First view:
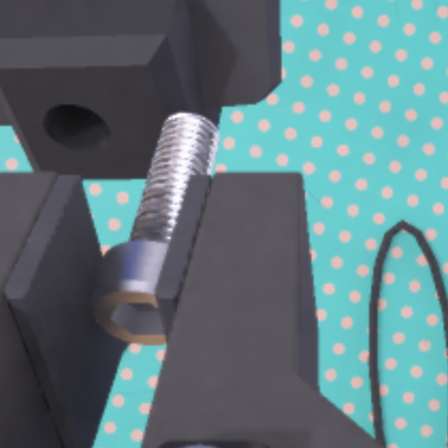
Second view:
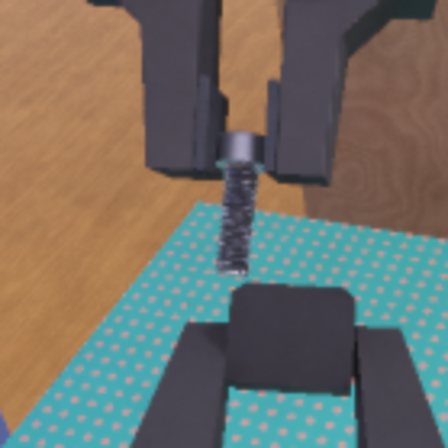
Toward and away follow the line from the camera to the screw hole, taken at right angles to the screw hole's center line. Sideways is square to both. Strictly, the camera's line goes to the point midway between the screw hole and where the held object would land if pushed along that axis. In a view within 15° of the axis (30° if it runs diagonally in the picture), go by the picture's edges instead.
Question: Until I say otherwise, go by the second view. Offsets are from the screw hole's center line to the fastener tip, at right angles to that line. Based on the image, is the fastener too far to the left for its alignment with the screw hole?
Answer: Yes
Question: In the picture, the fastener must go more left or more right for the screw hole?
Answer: More right
